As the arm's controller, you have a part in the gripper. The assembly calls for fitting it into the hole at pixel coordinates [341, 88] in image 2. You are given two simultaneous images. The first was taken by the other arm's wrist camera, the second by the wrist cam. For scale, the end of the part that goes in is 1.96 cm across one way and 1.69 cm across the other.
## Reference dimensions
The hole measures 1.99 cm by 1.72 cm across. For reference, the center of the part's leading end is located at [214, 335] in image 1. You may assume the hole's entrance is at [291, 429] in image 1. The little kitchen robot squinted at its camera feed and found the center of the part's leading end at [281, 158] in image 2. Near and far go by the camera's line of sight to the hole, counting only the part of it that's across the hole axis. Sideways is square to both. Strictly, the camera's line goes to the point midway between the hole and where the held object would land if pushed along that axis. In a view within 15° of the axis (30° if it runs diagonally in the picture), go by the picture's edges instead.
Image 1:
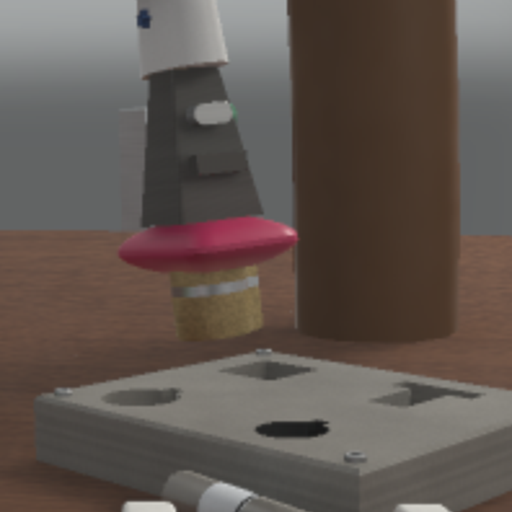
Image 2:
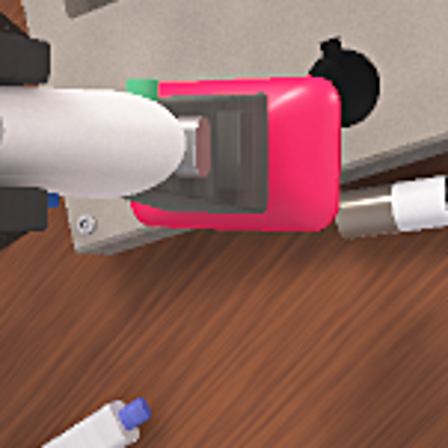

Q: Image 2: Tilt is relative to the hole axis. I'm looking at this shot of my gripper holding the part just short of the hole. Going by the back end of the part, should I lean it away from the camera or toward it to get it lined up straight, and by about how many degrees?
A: Toward the camera, 4°
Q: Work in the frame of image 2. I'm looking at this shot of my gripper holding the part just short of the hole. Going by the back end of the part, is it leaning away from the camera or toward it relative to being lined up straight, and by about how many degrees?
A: Away from the camera, 4°
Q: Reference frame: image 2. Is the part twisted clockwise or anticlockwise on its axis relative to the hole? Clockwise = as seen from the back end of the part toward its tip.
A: Clockwise
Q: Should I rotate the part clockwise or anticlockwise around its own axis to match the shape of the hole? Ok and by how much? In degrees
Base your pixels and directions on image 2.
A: 17 degrees anticlockwise
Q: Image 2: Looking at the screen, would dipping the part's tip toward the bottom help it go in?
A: Yes
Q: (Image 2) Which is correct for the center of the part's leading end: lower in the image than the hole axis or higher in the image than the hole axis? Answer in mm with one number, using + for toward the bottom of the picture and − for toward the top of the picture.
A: 17.7
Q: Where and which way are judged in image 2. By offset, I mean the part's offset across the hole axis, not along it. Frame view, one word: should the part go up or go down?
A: up
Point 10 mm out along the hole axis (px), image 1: [292, 386]
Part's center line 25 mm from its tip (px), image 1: [201, 222]
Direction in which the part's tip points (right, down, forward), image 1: [0.12, 0.99, 0.12]
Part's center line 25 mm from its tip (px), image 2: [216, 153]
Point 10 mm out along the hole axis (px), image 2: [326, 80]
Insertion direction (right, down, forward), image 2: [0.35, 0.06, 0.93]
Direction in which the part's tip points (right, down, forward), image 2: [0.44, 0.00, 0.90]
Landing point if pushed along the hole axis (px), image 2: [319, 168]
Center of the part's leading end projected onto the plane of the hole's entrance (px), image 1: [215, 435]
